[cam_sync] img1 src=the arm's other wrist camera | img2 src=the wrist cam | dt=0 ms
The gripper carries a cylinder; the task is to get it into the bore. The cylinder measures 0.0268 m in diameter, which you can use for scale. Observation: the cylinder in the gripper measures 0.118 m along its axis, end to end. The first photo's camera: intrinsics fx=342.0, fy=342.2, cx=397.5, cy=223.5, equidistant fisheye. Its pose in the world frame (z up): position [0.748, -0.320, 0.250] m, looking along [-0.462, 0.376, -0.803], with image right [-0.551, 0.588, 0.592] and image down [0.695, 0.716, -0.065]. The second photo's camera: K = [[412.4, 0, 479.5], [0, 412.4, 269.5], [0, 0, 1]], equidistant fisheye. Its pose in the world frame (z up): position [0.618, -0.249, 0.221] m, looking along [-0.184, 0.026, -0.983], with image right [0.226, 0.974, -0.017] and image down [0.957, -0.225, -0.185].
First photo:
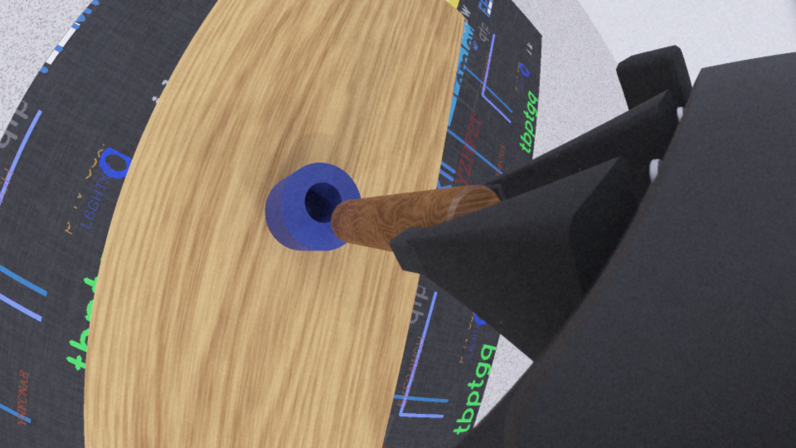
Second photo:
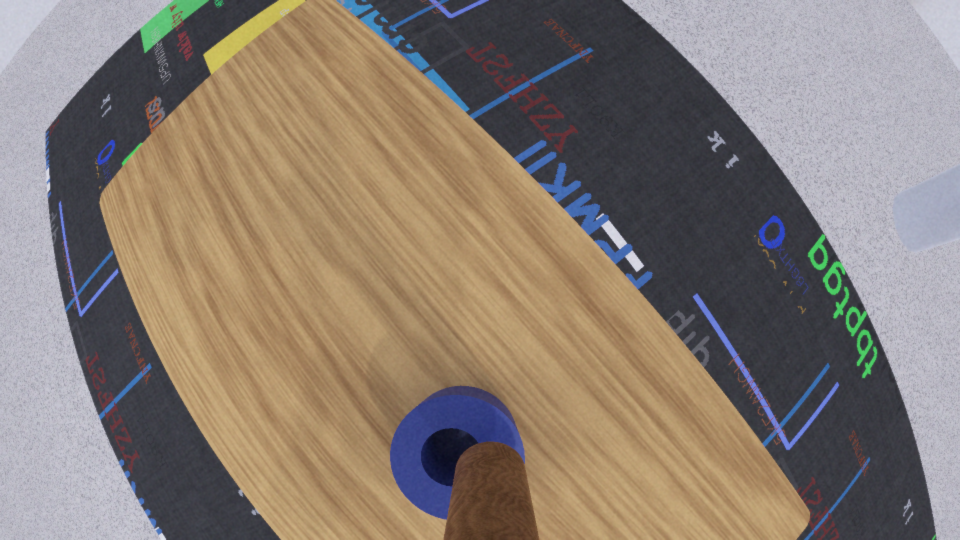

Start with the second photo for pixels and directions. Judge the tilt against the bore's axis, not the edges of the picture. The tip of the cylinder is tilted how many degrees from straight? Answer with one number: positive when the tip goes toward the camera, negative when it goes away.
+9.3°
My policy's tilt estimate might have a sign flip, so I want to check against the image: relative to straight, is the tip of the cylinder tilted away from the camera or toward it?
The tip is tilted toward the camera.
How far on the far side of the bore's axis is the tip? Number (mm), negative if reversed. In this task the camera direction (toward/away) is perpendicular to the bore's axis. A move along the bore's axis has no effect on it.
-3
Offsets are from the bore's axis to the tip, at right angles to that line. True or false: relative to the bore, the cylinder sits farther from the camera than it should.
False
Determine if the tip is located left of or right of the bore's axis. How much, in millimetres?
Right, 16 mm
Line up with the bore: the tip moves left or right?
Left
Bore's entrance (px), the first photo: (323, 202)
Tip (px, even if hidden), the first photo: (350, 221)
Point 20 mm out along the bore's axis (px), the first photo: (336, 198)
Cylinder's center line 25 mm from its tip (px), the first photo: (366, 222)
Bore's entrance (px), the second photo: (451, 457)
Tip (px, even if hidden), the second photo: (490, 471)
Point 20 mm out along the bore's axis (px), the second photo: (447, 471)
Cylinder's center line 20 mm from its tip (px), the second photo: (490, 496)
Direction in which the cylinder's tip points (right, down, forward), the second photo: [0.02, 0.02, 1.00]
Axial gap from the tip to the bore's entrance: 21 mm
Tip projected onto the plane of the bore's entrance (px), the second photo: (490, 457)
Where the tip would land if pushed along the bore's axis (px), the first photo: (336, 223)
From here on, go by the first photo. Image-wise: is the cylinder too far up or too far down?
Too far down
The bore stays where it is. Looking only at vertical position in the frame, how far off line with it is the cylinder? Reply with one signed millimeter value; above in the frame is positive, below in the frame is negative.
-16 mm
